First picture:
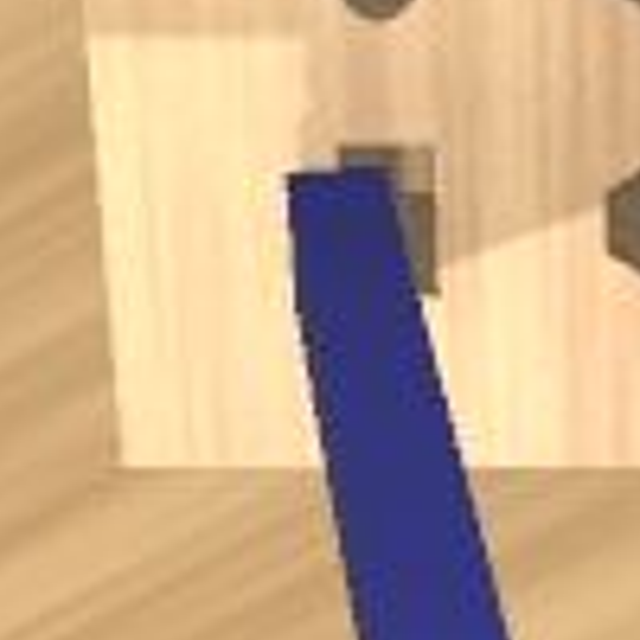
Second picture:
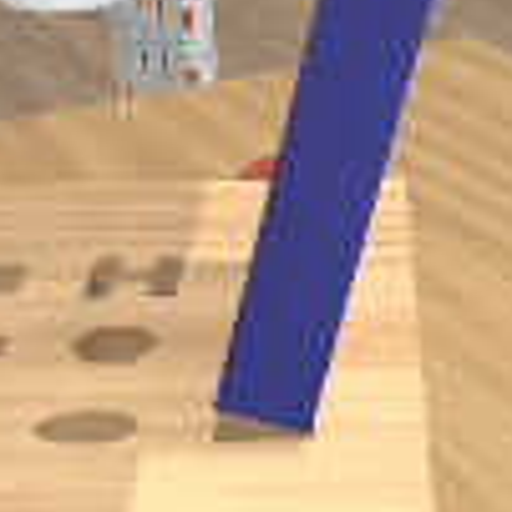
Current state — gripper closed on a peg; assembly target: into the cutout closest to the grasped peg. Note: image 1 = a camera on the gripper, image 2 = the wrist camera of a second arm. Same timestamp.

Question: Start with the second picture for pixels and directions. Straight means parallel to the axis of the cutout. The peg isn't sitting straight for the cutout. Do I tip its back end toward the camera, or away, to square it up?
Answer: Toward
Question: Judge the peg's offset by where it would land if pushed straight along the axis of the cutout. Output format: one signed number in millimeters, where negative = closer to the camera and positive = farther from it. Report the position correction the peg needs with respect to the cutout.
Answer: 2.9
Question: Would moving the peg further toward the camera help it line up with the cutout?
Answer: No
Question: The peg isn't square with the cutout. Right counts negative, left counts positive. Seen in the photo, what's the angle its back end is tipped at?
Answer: -18°
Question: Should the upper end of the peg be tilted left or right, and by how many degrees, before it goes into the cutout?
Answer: Left, 18 degrees
